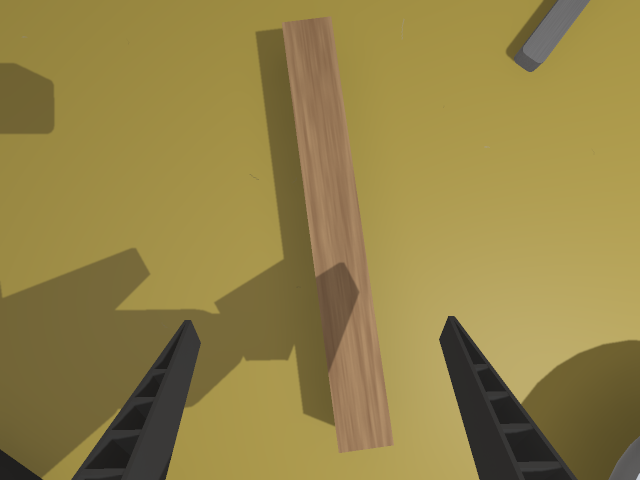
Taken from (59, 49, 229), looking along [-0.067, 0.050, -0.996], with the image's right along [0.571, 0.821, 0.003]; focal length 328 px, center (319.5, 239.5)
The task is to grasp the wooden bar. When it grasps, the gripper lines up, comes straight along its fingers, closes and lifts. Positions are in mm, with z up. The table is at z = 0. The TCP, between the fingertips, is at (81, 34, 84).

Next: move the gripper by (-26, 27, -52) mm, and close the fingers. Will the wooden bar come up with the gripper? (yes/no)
yes

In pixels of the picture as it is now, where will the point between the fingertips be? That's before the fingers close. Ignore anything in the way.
(332, 251)

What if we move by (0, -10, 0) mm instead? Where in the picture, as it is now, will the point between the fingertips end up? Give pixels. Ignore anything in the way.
(301, 343)
